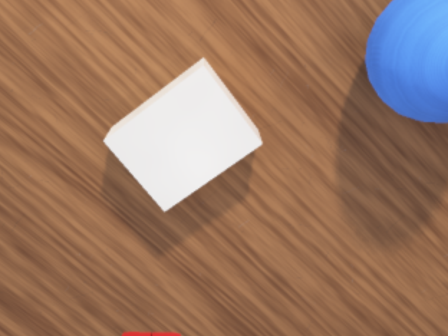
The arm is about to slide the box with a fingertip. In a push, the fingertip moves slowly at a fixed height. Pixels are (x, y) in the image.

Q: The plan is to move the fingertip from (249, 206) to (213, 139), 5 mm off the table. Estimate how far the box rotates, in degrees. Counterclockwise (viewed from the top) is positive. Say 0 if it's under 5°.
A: 12
